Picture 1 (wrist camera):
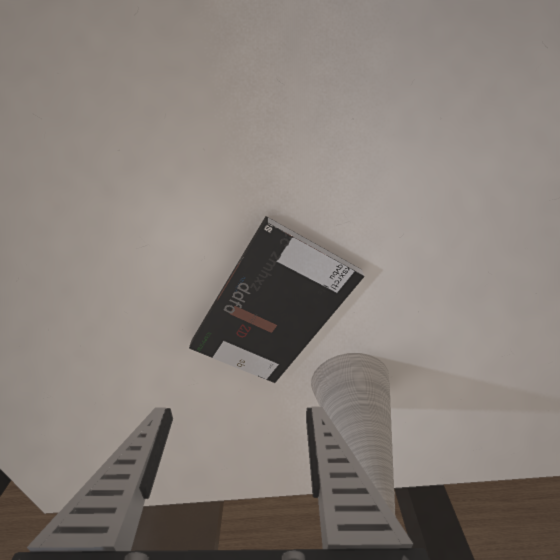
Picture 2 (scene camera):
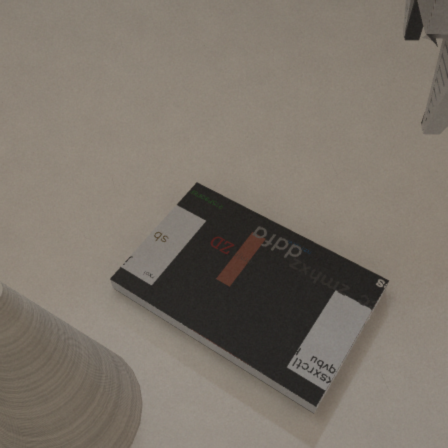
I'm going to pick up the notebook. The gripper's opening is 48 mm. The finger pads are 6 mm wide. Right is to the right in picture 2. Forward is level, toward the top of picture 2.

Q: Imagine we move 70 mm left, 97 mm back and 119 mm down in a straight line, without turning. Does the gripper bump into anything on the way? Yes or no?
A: No
